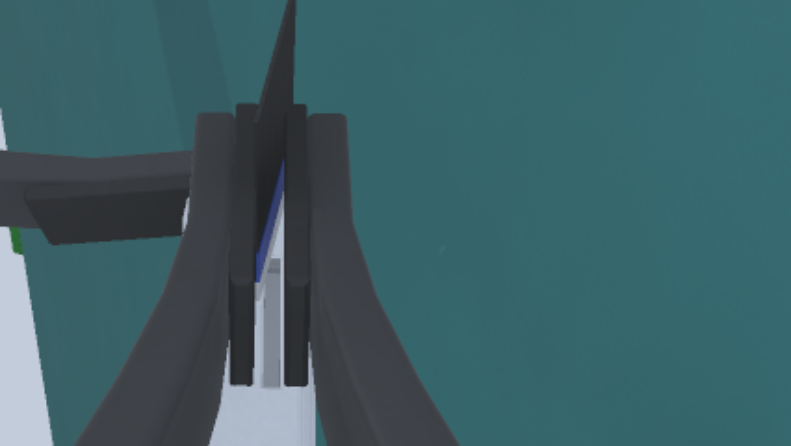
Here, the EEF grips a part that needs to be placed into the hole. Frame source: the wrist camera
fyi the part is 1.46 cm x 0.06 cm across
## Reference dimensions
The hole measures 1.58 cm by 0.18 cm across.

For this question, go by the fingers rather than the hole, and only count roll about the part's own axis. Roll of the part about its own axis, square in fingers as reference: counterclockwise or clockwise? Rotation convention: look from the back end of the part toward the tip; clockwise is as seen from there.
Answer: Clockwise
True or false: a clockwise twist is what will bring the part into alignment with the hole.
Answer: False
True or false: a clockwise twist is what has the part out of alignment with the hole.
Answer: True
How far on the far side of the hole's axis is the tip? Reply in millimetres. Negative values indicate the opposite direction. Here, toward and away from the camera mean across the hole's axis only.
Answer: +0.6
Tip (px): (273, 237)
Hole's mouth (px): (272, 320)
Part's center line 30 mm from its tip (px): (275, 68)
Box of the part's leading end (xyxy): [253, 176, 291, 301]
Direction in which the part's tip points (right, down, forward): [-0.02, 0.50, 0.86]
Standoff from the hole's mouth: 18.0 mm
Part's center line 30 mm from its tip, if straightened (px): (275, 68)
